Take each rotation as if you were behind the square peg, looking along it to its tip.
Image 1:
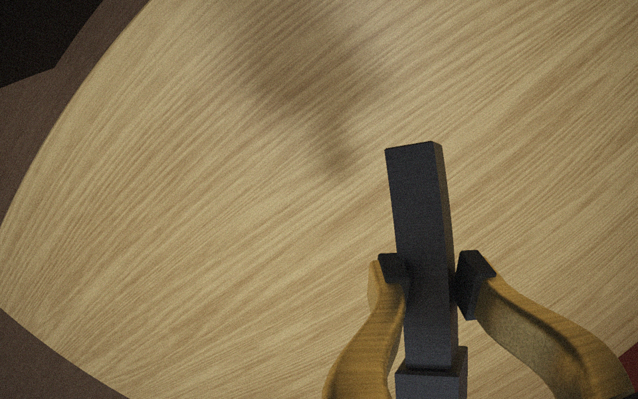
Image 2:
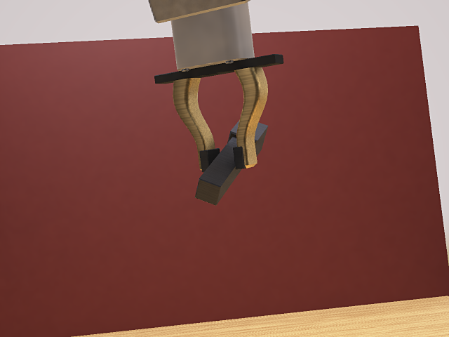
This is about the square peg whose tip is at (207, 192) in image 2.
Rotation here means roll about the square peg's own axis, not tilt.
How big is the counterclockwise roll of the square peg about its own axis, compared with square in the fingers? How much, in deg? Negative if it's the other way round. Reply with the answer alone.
30
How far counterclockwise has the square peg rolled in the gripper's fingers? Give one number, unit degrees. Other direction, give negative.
30
